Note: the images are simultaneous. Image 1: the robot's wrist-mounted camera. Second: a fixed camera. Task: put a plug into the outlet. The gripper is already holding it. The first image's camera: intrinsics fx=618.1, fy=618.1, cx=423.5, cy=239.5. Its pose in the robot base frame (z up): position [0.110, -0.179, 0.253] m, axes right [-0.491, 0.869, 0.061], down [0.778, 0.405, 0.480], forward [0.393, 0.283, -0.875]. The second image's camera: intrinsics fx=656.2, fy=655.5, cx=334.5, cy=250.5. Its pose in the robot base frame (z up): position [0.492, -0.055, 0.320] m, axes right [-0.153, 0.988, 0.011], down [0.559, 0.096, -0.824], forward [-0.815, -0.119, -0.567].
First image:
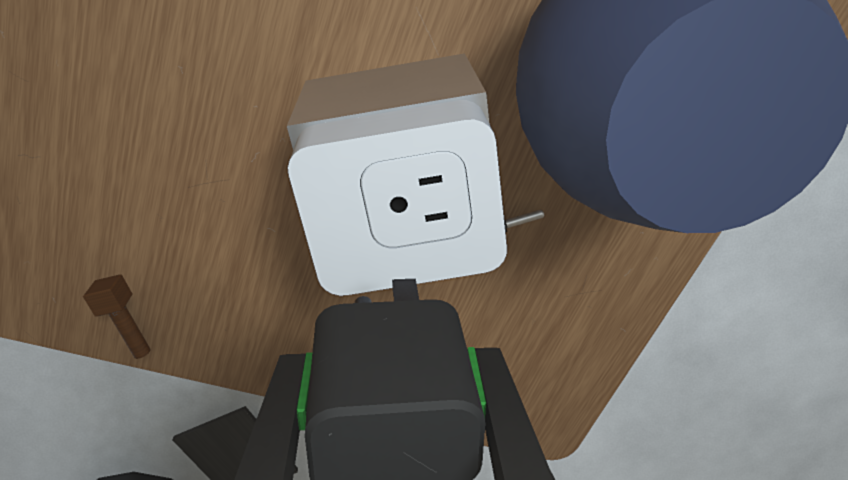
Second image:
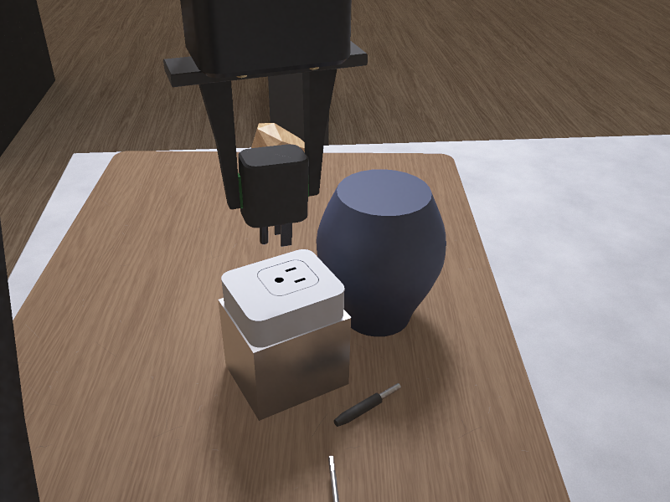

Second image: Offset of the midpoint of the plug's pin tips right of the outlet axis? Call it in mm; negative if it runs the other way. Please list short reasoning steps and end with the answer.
Tip at [274, 241], outlet at [287, 277]
Gap along the axis ≈ 36.6 mm
Pushed straight in, it lands at [276, 292]
Its miss has a component of 11.7 px left
Scale that way ≈ 1.66 px/mm
Offset = 11.7 / 1.66 = 7.0 mm
So: -7.0
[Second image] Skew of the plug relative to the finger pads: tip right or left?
left
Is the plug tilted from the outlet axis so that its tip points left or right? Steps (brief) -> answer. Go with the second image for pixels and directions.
Tip at [274, 241]
50 mm back along its center line: [273, 160]
If it were straight, that would be at [270, 161]
The difference has a component of 3.3 px right
At about 1.93 px/mm, that's 3.3 / 1.93 = 1.7 mm
Its tail end leans asin(1.7 / 50) = 2° that way, so its tip points left
So: left
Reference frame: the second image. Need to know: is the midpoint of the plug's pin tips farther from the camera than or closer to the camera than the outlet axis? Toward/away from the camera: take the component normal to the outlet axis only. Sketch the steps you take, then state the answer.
The second image: tip at [274, 241], outlet at [287, 277]
The first image: tip at [384, 301], outlet at [417, 201]
Let g be the gap along the axis, d the offset away from the second image's camera, and s the offset to the right in the second image
s ≈ -7.1 mm
In the second image it looks 20.6 mm out along the axis: 0.8 g + 0.6 d + 0.01 s = 20.6
In the first image it looks 25.5 mm out along the axis: 0.43 g - 0.84 d + 0.33 s = 25.5
Solving: g = 36.6 mm, d = -14.4 mm
So: closer
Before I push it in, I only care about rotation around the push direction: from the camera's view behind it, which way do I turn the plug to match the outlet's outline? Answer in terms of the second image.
Counterclockwise
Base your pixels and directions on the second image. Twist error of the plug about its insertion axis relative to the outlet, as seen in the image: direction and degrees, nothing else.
clockwise 9°
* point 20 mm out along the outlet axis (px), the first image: [420, 231]
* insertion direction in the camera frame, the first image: [-0.06, -0.48, 0.88]
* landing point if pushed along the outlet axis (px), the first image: [384, 236]
